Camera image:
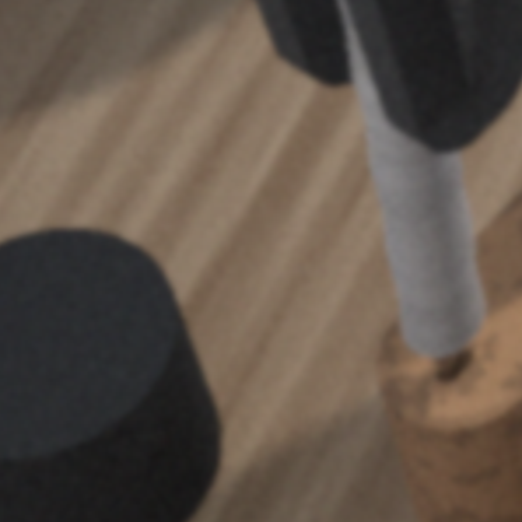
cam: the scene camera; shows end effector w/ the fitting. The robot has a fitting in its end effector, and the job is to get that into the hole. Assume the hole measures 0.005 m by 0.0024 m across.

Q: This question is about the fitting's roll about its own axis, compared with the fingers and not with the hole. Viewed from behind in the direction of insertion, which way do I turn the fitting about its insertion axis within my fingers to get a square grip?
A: Clockwise
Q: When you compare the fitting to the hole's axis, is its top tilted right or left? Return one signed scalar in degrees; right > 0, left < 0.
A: 2
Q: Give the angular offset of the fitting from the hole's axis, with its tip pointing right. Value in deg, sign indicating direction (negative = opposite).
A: -2
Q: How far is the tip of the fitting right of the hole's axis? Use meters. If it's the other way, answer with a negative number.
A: -0.0002
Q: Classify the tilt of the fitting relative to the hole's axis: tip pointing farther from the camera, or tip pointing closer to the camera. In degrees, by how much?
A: farther, 3 degrees
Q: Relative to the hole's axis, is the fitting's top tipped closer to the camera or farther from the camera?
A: closer
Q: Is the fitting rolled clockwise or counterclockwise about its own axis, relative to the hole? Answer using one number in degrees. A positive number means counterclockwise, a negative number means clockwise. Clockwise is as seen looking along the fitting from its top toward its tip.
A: 13
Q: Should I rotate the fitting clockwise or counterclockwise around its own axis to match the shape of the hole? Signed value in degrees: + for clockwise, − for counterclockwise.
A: 13
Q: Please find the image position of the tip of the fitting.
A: [449, 354]
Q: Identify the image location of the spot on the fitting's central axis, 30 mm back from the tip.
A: [424, 206]
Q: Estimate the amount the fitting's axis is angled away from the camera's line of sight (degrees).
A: 31 degrees
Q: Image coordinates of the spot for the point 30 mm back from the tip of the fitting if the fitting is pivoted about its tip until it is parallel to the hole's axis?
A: [409, 196]
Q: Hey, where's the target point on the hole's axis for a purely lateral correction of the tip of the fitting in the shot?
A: [451, 352]
